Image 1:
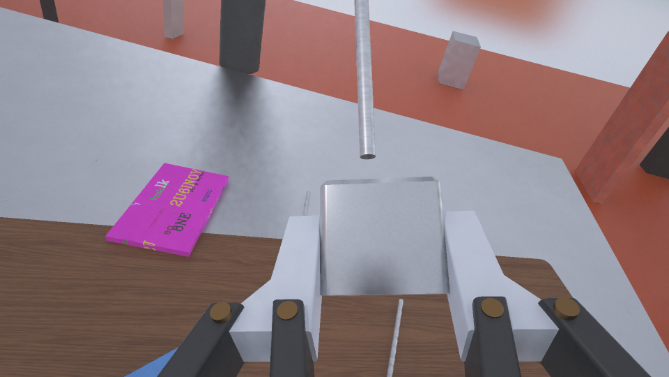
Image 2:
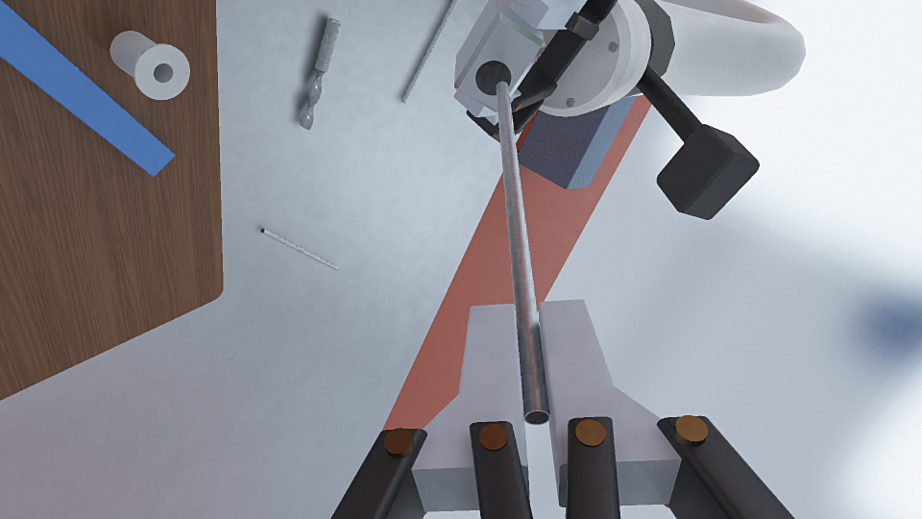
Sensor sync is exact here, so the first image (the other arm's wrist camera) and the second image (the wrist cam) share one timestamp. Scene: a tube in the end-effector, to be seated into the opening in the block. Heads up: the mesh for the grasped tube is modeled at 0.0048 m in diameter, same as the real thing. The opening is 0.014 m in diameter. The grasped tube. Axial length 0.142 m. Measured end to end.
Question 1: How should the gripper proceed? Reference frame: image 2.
It's lined up and straight, so slide it straight in.
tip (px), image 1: (367, 156)
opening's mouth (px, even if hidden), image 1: (363, 187)
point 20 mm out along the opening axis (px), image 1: (361, 126)
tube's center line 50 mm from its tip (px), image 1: (362, 15)
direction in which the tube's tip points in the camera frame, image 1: [0.02, 0.96, -0.26]
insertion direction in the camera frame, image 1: [0.01, 0.96, -0.27]
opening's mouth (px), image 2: (493, 78)
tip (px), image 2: (502, 87)
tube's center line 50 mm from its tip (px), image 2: (509, 156)
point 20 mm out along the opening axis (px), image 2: (494, 100)
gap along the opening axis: 8.8 mm
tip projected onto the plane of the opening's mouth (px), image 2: (501, 78)
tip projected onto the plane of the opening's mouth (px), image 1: (368, 185)

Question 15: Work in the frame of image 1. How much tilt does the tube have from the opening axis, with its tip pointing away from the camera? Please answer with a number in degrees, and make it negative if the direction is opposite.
0
